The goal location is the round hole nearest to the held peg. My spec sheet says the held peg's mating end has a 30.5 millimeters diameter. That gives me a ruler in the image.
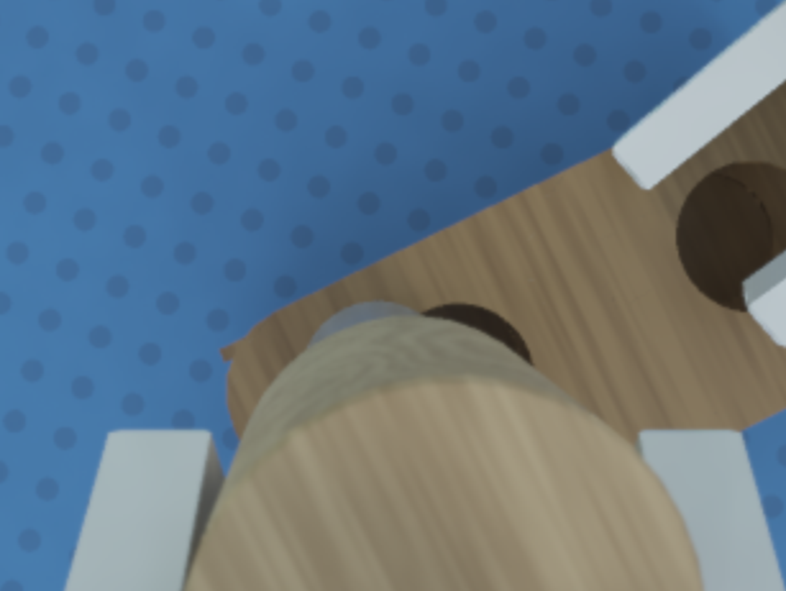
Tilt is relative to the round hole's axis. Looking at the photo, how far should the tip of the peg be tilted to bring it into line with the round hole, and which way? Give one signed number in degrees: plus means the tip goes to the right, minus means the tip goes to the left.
6°
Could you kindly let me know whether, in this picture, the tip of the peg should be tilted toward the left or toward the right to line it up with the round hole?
The tip should be tilted toward the right.
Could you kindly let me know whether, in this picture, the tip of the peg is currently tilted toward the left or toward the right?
The tip is tilted toward the left.
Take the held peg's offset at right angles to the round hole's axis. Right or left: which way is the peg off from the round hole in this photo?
It's off to the left.
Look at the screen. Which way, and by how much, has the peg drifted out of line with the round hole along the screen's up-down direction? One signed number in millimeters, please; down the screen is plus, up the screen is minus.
-1.1 mm
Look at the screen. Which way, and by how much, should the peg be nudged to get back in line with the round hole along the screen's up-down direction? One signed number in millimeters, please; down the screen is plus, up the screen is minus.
+1.1 mm
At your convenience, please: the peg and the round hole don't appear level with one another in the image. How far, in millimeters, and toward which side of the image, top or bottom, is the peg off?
Toward the top, 1.1 mm
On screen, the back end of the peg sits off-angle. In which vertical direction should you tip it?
Up
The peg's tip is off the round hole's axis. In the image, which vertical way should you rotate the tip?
Down
